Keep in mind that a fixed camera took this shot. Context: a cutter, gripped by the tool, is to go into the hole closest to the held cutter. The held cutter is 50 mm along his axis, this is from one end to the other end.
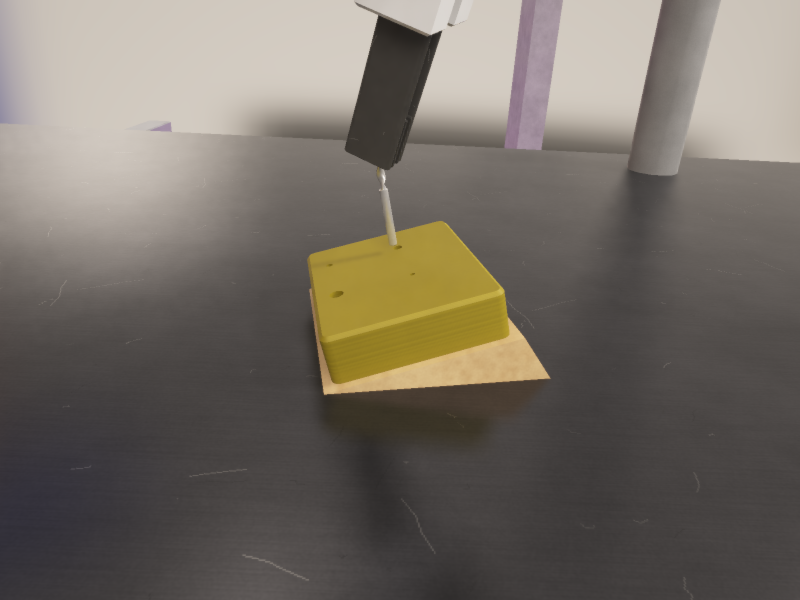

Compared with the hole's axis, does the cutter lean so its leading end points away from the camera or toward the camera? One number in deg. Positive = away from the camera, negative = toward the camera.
1
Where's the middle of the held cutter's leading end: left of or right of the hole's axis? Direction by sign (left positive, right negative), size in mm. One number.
1
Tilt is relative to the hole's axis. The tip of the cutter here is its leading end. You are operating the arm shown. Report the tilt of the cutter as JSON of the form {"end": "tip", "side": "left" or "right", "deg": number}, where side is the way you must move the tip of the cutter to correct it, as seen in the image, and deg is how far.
{"end": "tip", "side": "right", "deg": 2}
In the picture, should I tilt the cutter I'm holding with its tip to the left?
No
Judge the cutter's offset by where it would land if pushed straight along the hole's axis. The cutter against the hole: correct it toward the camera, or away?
away
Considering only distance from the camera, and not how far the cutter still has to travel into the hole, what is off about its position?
It is too close to the camera
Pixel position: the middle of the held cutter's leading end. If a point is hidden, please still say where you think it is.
(393, 244)
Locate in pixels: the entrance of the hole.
(397, 247)
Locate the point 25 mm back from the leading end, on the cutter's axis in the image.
(382, 181)
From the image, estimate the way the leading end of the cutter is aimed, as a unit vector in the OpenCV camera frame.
[0.16, 0.87, 0.47]
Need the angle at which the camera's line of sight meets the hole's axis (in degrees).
68 deg
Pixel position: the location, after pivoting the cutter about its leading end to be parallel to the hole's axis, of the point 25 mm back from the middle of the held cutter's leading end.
(379, 181)
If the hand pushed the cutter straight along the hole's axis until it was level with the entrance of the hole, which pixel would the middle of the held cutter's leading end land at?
(394, 250)
